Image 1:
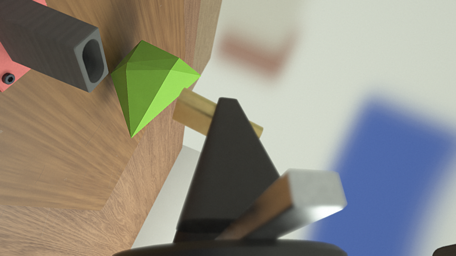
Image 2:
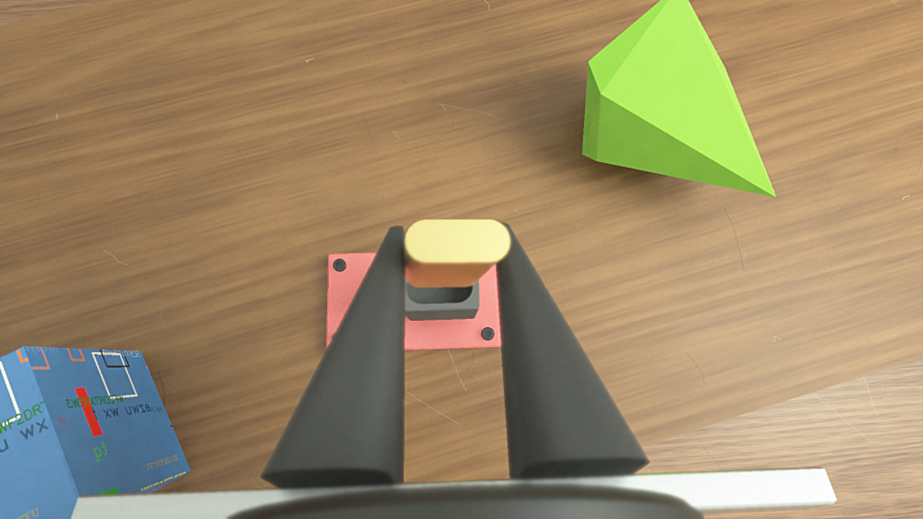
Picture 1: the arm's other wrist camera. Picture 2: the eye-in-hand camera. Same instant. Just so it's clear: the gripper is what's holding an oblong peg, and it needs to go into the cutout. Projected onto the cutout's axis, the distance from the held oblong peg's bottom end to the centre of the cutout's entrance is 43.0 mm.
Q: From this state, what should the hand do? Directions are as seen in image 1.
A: Tilt the oblong peg's back end 4.5° toward the top of the picture and 3.8° toward the viewer, pivoting on its leading end. Move the oblong peg 2.9 mm toward the top of the picture. Then slide it straight in.
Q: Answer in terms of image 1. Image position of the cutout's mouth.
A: (94,62)
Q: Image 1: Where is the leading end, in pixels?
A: (178,103)
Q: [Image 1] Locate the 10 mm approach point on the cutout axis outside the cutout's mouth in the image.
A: (114,70)
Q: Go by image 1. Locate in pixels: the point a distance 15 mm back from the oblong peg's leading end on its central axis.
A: (207,118)
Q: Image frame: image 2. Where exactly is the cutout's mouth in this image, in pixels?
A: (439,287)
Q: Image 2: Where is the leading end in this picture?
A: (442,271)
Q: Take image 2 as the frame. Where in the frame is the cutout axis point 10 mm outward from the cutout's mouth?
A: (438,282)
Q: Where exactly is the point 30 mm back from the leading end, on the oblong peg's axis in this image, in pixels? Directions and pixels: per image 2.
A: (453,249)
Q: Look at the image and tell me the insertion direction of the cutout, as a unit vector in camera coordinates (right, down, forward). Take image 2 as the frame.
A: [-0.02, 0.20, 0.98]
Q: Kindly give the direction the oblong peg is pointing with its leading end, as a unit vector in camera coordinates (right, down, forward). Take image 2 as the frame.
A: [-0.11, 0.18, 0.98]
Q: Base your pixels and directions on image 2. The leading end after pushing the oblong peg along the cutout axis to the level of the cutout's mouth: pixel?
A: (445,292)
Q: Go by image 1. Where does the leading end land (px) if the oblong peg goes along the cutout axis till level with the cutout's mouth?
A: (92,68)
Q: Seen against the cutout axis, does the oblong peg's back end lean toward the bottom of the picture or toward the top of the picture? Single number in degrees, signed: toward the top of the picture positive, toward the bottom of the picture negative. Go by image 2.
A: -1.1
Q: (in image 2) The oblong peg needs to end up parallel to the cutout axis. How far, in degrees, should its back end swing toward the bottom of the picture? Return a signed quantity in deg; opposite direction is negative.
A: -1.1
